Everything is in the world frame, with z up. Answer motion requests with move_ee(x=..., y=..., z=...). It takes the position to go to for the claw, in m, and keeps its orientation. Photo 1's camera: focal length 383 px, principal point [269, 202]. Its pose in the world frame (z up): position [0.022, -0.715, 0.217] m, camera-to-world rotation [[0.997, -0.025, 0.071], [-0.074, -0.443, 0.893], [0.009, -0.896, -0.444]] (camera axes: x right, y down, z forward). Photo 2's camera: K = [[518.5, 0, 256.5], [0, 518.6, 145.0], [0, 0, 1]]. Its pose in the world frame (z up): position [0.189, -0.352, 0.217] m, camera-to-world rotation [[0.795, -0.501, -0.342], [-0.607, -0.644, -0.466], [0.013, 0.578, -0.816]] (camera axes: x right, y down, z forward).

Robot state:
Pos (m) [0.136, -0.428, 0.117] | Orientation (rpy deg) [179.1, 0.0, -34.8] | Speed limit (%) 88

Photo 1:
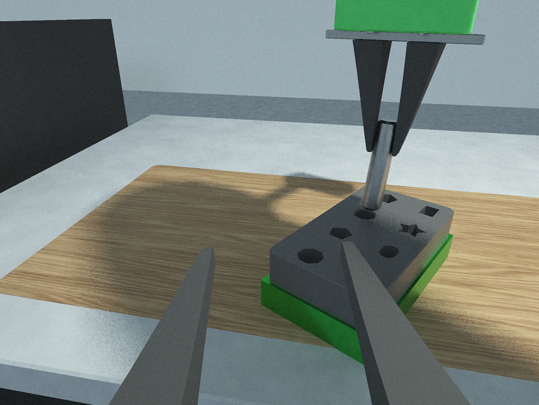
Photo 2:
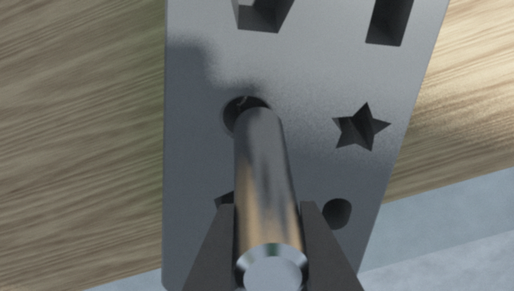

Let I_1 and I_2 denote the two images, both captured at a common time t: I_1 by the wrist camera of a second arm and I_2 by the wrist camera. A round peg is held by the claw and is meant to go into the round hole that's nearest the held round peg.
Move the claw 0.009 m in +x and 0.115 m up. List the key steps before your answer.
Now at [0.136, -0.428, 0.117]
Move by [0.009, 0.000, 0.115]
x: 0.136 + 0.009 = 0.145
y: -0.428 + 0.000 = -0.428
z: 0.117 + 0.115 = 0.232
=> move_ee(x=0.145, y=-0.428, z=0.232)
